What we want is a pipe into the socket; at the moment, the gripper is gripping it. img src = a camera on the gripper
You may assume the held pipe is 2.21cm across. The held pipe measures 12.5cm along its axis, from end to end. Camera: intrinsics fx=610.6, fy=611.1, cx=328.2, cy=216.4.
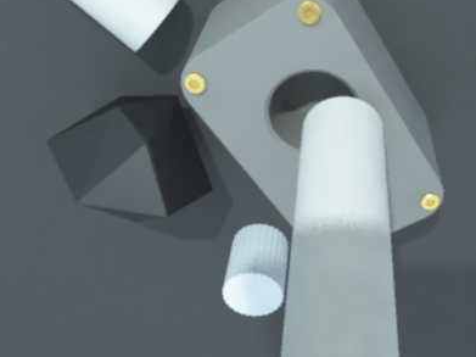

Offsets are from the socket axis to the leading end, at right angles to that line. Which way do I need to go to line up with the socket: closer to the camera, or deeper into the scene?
Closer to the camera.

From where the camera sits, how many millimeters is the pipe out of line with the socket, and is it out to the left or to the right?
8 mm, to the right

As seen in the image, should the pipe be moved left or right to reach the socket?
Left

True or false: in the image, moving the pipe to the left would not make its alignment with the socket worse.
True

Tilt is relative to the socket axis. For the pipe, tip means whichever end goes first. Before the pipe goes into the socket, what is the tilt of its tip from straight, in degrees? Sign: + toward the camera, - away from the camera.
+6°

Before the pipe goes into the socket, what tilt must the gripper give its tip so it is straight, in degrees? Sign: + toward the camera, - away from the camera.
-6°
